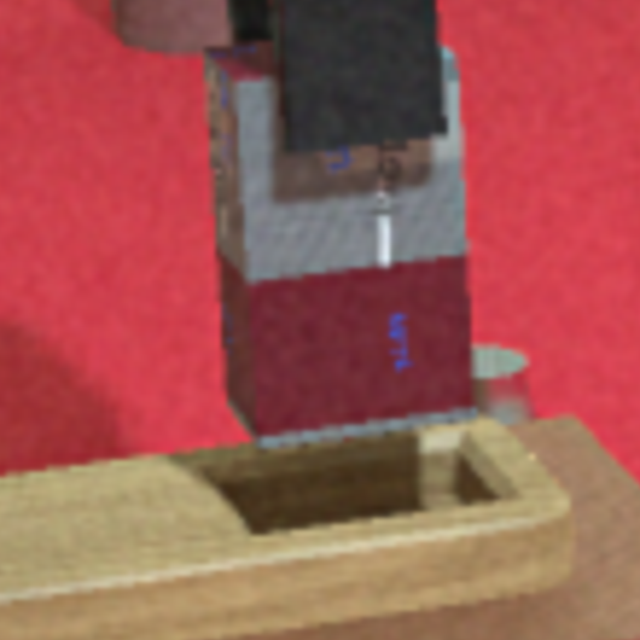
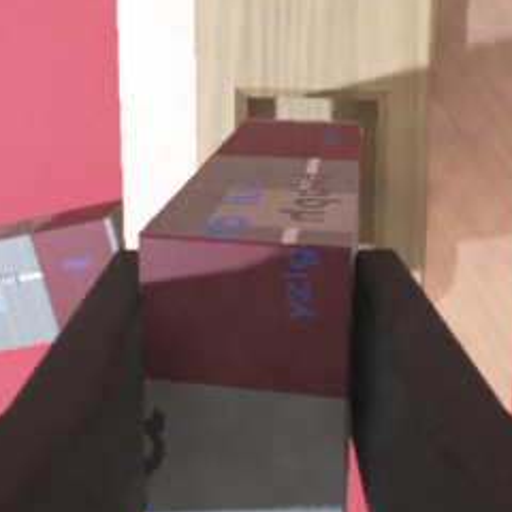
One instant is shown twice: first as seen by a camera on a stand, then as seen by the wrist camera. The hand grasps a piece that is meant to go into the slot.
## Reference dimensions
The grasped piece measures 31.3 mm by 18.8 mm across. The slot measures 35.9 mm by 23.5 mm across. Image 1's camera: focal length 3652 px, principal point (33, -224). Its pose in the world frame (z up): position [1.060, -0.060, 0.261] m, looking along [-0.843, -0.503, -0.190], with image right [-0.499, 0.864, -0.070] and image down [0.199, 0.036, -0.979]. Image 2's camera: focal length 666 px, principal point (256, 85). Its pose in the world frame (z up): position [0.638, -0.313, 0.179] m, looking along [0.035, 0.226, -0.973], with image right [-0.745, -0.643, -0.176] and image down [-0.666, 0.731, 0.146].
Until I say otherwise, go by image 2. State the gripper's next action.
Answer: It's lined up and straight, so guide it straight in.
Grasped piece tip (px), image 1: (349, 413)
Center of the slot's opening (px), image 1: (358, 481)
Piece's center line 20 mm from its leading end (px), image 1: (341, 277)
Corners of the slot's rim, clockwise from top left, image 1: (216, 468), (456, 435), (506, 494), (256, 529)
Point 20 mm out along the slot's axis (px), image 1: (351, 347)
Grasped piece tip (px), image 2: (302, 212)
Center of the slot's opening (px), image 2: (309, 197)
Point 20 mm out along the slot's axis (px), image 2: (296, 238)
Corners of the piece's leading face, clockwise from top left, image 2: (246, 118), (361, 121), (357, 304), (246, 296)
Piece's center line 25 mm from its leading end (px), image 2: (282, 275)
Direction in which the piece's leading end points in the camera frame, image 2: [0.17, -0.15, 0.97]
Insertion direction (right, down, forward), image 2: [0.18, -0.15, 0.97]
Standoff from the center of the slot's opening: 10.3 mm
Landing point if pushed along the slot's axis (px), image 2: (308, 193)
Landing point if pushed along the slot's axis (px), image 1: (353, 482)
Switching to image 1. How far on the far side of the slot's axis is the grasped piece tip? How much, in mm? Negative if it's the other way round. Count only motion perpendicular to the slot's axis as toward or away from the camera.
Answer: -0.4
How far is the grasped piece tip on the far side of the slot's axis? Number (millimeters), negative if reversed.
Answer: -0.4
